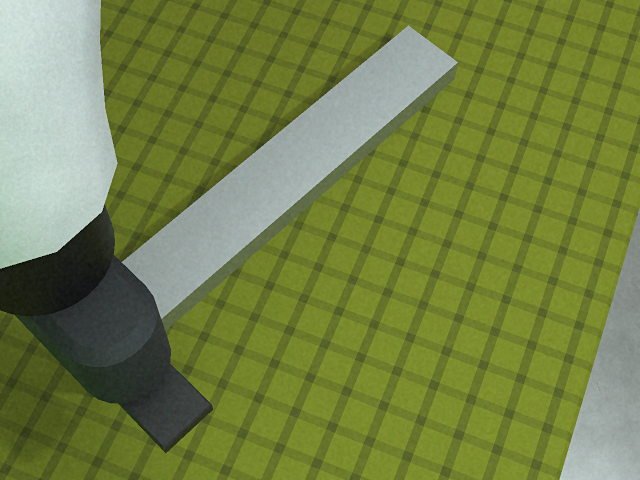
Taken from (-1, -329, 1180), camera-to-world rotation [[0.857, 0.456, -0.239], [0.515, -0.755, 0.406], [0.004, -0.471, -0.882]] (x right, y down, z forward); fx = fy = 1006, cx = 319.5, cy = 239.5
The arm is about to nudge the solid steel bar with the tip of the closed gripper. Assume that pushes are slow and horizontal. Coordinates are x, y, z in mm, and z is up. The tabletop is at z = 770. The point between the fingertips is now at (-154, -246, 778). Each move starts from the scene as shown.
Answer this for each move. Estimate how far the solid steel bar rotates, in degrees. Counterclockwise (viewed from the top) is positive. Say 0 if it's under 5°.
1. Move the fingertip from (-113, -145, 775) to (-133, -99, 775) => 7
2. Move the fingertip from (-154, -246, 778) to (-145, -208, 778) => 0
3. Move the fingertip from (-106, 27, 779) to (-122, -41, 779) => 0
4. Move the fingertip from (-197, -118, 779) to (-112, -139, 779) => 29
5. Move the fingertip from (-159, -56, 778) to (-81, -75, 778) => -35
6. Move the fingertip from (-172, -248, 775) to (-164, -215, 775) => 0
